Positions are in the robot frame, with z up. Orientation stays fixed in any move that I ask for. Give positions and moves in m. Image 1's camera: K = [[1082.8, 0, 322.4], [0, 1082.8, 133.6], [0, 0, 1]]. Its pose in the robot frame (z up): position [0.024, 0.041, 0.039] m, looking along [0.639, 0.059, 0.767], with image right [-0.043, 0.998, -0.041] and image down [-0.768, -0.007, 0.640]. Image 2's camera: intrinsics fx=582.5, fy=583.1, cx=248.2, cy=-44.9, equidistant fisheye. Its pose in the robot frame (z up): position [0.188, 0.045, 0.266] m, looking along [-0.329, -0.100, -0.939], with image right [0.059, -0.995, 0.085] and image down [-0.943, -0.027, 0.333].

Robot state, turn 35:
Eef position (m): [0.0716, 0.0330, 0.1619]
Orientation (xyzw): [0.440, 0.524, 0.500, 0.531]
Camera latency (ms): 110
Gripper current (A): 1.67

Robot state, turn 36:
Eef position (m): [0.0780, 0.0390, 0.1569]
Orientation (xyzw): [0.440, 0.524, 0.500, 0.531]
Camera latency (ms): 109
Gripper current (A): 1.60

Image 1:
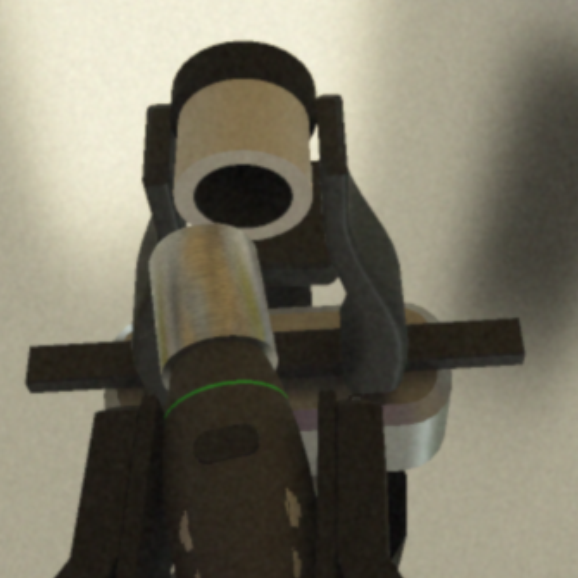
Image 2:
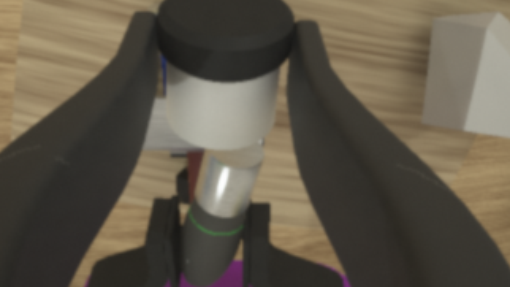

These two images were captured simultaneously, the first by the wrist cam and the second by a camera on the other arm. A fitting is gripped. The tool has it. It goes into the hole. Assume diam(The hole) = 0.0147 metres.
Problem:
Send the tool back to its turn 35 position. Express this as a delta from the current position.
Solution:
[-0.0064, -0.0060, 0.0050]
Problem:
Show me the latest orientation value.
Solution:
[0.440, 0.524, 0.500, 0.531]
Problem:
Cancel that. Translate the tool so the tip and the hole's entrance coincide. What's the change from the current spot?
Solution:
[0.0201, 0.0049, 0.0144]
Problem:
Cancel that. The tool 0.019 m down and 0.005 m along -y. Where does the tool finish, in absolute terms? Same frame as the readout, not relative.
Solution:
[0.0780, 0.0340, 0.1379]
